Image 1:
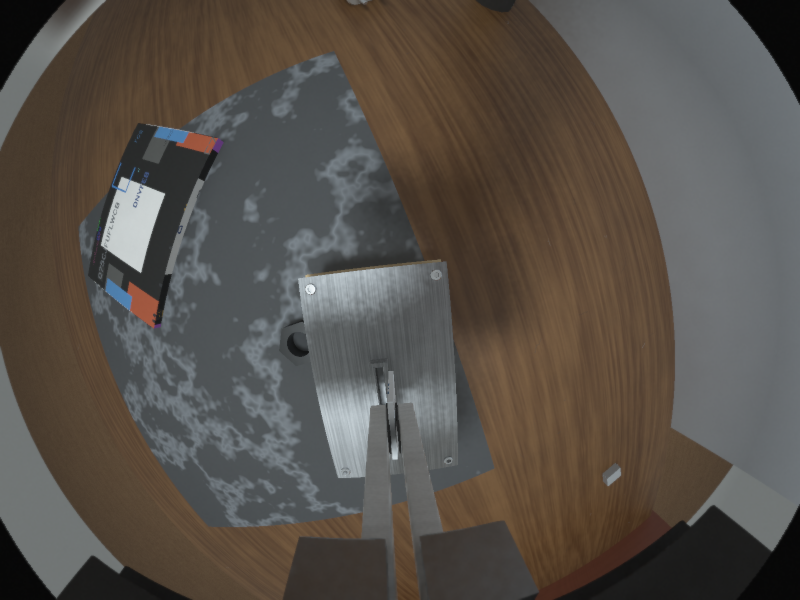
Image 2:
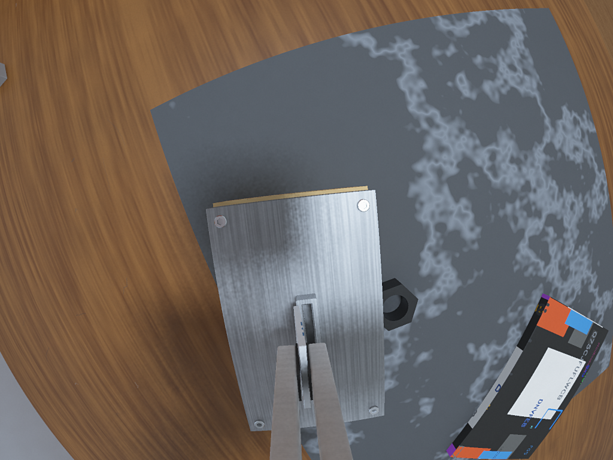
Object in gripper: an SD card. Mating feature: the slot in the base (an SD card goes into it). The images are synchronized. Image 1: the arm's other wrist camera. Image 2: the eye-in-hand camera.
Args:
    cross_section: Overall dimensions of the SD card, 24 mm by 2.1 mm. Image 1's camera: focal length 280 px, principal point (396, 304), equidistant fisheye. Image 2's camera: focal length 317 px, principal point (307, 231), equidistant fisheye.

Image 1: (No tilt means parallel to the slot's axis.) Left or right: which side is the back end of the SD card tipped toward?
Left
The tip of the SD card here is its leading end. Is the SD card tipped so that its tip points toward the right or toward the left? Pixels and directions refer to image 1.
Its tip points toward the right.
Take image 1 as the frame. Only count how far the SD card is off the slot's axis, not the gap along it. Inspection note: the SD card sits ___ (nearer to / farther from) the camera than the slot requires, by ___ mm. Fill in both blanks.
Farther from, 1 mm
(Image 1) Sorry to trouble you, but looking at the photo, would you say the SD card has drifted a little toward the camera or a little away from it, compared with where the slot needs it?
away
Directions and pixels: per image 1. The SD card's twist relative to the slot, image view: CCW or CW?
CW
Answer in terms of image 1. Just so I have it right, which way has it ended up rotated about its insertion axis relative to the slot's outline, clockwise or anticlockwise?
Clockwise
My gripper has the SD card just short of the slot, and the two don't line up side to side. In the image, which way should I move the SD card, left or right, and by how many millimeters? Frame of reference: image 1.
Left, 5 mm
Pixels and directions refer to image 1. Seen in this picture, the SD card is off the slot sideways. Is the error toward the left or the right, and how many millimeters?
Toward the right, 5 mm
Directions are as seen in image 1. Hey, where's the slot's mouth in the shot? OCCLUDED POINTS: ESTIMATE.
(382, 394)
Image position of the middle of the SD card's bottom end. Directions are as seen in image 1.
(392, 395)
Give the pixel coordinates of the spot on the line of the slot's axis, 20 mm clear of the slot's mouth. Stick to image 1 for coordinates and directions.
(382, 415)
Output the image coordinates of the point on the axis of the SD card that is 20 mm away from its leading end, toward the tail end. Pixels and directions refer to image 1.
(392, 416)
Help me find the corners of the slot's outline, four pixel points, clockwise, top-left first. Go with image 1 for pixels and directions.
(375, 368), (382, 367), (389, 417), (382, 418)
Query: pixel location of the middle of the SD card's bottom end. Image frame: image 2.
(298, 333)
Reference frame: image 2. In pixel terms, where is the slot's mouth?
(310, 334)
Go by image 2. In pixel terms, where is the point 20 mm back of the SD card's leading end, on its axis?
(302, 359)
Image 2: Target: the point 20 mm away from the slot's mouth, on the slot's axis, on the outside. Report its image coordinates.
(313, 359)
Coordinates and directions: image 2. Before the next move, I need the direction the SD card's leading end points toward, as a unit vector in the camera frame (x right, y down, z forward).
[-0.09, -0.15, 0.99]
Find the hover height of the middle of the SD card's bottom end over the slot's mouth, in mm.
0
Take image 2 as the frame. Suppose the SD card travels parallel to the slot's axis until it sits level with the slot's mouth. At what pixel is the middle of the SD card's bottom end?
(298, 333)
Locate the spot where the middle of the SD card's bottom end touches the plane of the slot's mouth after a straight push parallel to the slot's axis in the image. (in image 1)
(392, 395)
